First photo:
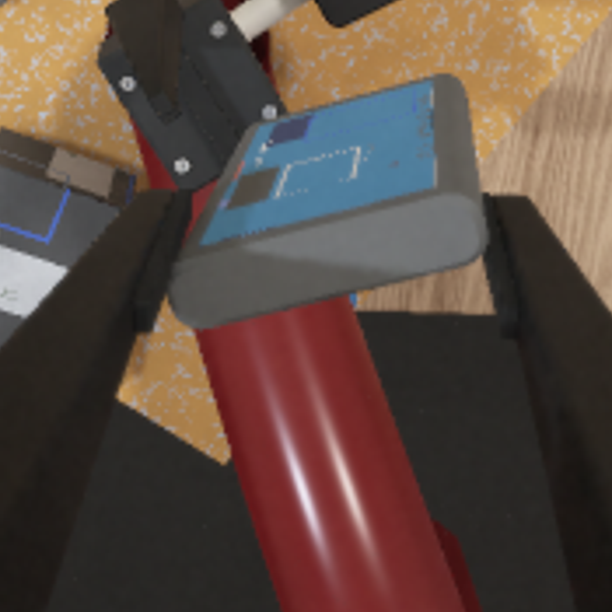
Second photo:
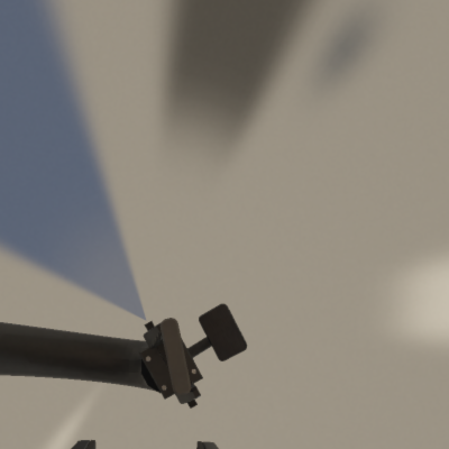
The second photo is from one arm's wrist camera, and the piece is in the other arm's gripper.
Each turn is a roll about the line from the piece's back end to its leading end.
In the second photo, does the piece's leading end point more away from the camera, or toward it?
toward
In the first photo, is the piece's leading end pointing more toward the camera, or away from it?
away
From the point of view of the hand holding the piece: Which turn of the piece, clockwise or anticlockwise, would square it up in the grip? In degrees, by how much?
clockwise, 17°
